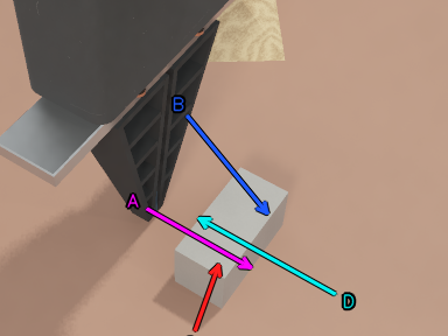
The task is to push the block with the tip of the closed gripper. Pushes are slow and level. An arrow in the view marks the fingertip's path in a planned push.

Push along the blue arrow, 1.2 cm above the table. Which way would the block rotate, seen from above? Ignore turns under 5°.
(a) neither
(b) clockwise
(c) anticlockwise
b
